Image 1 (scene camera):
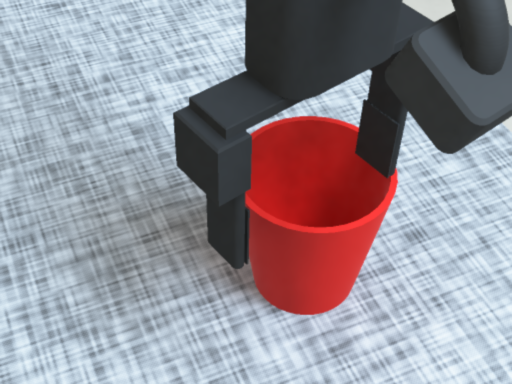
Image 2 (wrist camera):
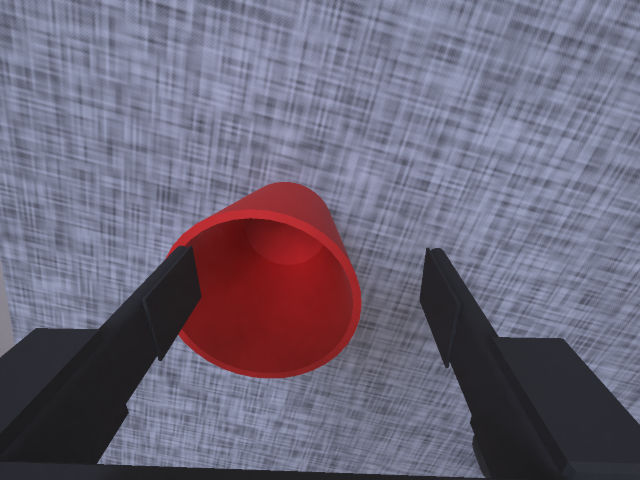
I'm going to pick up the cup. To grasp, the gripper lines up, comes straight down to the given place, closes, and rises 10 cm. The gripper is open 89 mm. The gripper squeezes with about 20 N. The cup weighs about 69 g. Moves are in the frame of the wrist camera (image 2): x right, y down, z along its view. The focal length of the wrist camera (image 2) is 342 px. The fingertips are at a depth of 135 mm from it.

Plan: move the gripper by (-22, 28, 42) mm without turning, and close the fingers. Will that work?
Yes.

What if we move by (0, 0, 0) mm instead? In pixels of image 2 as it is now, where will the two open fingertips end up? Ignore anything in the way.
(197, 271) and (422, 273)

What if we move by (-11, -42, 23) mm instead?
(192, 178) and (384, 178)

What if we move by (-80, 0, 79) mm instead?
(114, 260) and (254, 261)

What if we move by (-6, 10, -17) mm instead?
(162, 305) and (419, 309)

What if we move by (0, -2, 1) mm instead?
(198, 267) and (421, 269)

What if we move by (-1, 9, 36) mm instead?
(220, 282) and (397, 284)

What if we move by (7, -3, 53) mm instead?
(243, 257) and (405, 259)
